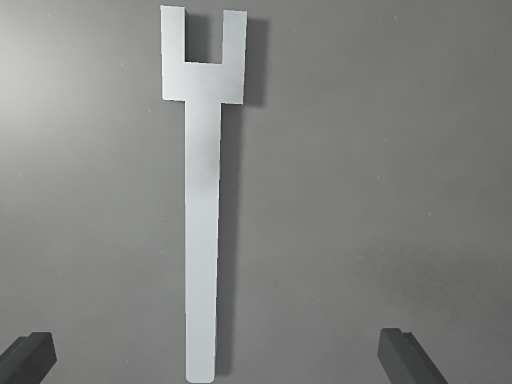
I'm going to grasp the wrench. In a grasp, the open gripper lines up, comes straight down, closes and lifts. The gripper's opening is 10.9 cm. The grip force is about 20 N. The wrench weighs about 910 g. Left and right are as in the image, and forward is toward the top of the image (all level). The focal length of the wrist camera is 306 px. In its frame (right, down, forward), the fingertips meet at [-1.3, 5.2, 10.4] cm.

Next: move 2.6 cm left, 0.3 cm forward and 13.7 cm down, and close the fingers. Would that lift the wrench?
Yes

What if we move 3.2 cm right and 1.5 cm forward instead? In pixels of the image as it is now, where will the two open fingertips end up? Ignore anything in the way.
[146, 306] and [477, 303]

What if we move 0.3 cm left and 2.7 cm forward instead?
[31, 272] and [379, 270]
